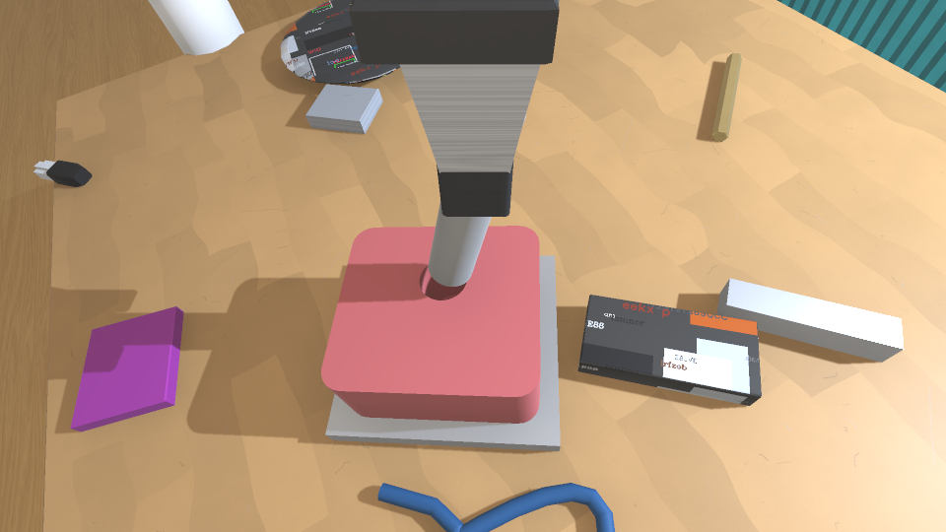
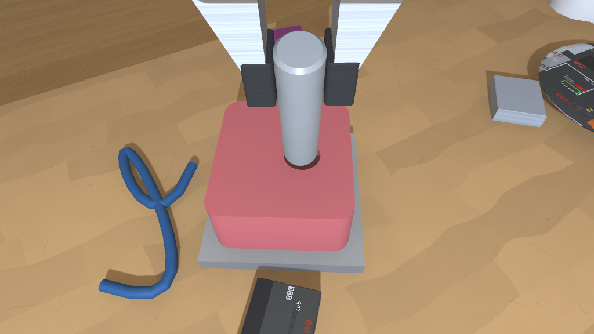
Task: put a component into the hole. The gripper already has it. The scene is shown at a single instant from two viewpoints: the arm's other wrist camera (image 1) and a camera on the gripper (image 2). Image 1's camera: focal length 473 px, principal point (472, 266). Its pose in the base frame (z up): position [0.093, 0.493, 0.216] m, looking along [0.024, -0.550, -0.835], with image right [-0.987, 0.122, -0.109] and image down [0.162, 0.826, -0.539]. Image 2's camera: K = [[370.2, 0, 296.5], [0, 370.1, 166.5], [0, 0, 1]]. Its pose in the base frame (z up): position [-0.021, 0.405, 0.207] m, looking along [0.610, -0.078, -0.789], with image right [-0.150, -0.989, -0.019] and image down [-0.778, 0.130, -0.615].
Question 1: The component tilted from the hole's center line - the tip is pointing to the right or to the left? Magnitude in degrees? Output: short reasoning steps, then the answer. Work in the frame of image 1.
Tip at (450, 269)
30 mm back along its center line: (461, 224)
If it were straight, that would be at (437, 224)
The difference has a component of 23.1 px to the right
At about 2.81 px/mm, that's 23.1 / 2.81 = 8.2 mm
Its back end leans asin(8.2 / 30) = 16° that way, so its tip points to the left
Answer: 16° left
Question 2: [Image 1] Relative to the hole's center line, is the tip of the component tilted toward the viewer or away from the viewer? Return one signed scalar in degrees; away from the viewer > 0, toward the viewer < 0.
5
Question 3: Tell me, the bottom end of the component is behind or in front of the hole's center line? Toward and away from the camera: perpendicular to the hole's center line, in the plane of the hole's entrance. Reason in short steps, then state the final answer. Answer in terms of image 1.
Image 1: tip at (450, 269), hole at (443, 279)
Image 2: tip at (300, 151), hole at (302, 155)
Let g be the gap along the axis, d the offset away from image 1's camera, and s the offset to the right in image 1
s ≈ 3.9 mm
In image 1 it looks 3.0 mm out along the axis: 0.54 g + 0.84 d - 0.01 s = 3.0
In image 2 it looks -0.8 mm across the axis (right is positive): 0.96 d + 0.29 s = -0.8
Solving: g = 8.8 mm, d = -2.0 mm
Answer: In front
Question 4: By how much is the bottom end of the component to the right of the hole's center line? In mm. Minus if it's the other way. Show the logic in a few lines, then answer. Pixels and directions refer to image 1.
Tip at (450, 269), hole at (443, 279)
Gap along the axis ≈ 8.8 mm
Pushed straight in, it lands at (453, 280)
Its miss has a component of 9.2 px to the right
Scale that way ≈ 2.36 px/mm
Offset = 9.2 / 2.36 = 3.9 mm
Answer: 3.9
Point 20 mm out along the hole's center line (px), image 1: (434, 252)
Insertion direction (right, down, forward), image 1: [0.11, 0.54, 0.84]
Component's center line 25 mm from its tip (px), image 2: (300, 129)
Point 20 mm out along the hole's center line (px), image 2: (301, 130)
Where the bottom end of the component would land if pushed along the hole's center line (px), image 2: (300, 161)
